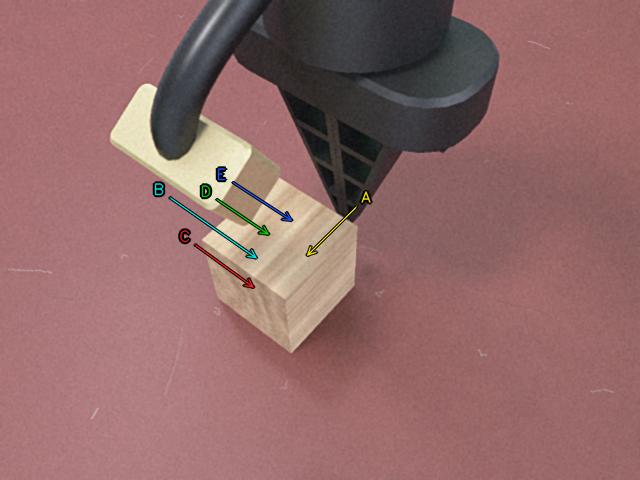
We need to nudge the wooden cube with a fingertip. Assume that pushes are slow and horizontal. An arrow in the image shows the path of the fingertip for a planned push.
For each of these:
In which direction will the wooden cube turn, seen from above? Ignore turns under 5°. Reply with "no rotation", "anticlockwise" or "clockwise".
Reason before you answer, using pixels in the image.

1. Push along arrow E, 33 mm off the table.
Center of mass: [283, 264]
Path: [233, 182] to [291, 220]
Looking along the push, its line passes 19 mm left of the center of mass.
Pushing on the left turns it clockwise.
Answer: clockwise
